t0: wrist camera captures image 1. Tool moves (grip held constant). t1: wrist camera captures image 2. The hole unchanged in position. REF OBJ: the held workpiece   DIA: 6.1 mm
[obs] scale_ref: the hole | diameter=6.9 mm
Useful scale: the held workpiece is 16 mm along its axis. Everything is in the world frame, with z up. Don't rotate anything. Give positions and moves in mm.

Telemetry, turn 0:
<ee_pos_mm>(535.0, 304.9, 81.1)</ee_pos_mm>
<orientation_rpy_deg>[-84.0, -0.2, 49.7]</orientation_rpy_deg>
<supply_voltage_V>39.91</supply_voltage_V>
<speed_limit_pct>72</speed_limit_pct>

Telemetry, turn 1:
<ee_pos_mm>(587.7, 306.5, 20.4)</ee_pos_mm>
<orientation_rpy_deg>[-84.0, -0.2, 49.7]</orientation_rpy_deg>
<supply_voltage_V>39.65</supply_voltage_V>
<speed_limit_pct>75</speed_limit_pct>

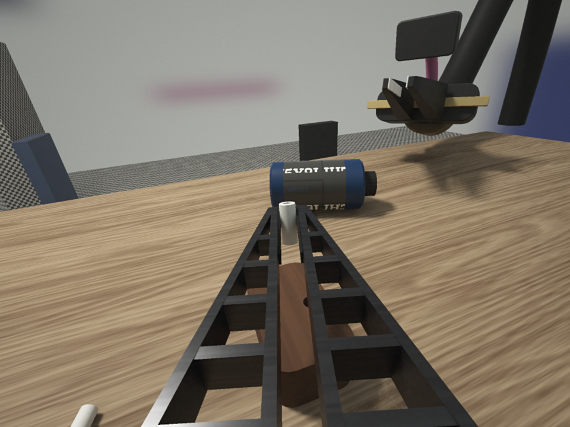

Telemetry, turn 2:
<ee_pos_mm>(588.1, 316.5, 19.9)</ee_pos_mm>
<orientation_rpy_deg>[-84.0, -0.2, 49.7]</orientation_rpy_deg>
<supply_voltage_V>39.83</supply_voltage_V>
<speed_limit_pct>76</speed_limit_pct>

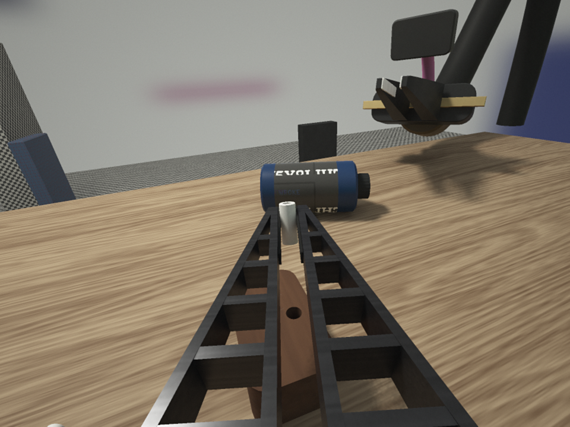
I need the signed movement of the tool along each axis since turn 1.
(0.4, 10.0, -0.5)
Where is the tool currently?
(588.1, 316.5, 19.9)
